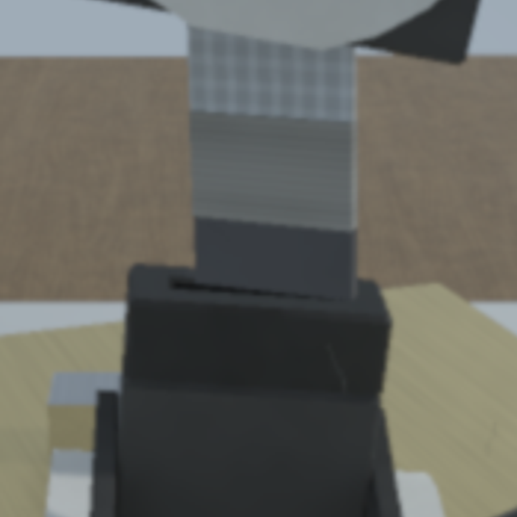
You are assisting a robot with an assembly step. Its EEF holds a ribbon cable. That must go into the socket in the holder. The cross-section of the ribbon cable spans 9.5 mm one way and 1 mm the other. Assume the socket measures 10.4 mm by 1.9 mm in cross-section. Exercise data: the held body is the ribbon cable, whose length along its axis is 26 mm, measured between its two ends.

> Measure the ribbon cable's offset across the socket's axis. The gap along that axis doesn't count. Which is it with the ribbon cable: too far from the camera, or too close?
Too close to the camera, 7.0 mm.
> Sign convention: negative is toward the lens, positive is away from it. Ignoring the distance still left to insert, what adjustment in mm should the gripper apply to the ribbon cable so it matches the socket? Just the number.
7.0
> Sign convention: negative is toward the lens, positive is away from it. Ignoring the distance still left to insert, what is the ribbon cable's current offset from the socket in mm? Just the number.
-7.0
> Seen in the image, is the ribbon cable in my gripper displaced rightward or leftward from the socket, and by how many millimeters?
Rightward, 1.0 mm
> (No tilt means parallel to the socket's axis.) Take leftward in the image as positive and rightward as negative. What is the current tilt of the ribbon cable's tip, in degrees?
-7°
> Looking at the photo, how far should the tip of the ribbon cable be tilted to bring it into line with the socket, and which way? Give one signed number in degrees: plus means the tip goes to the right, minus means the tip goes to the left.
-7°
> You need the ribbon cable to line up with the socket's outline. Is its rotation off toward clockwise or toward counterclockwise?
It's off toward clockwise.
